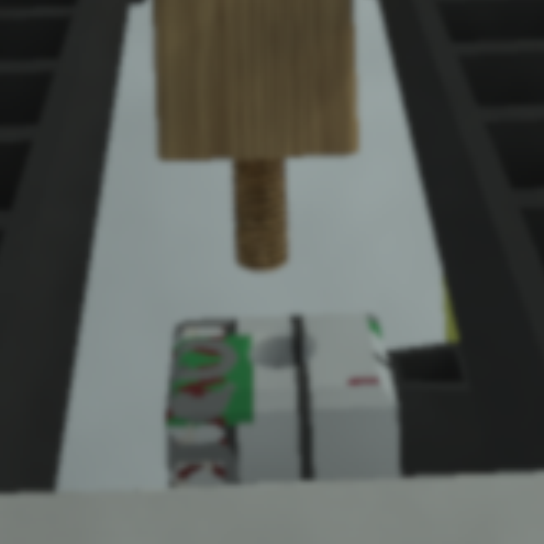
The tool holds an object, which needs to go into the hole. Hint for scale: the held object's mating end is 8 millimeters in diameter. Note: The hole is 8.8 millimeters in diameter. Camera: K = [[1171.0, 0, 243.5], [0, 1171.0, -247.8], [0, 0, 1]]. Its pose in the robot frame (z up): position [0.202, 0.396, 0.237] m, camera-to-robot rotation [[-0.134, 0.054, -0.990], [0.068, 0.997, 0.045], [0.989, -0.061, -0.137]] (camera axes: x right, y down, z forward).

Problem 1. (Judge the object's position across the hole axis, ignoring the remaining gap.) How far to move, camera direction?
2.4 mm toward the camera.

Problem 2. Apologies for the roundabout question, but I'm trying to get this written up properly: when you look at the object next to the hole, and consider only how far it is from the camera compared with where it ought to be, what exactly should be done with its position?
Move it closer to the camera

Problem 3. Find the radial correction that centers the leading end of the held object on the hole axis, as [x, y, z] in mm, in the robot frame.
[2.1, 0.1, 2.3]

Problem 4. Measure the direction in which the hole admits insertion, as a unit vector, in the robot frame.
[0.00, 1.00, -0.03]
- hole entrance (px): [279, 346]
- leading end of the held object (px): [262, 259]
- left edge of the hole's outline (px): [248, 348]
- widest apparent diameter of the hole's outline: 62 px
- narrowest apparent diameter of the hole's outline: 34 px
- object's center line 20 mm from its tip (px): [257, 122]
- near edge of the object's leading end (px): [262, 272]
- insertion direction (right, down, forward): [0.04, 1.00, 0.05]
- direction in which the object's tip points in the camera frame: [0.04, 1.00, 0.05]
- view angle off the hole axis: 60 degrees
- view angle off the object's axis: 64 degrees
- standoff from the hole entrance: 11.5 mm
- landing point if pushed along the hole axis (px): [265, 338]
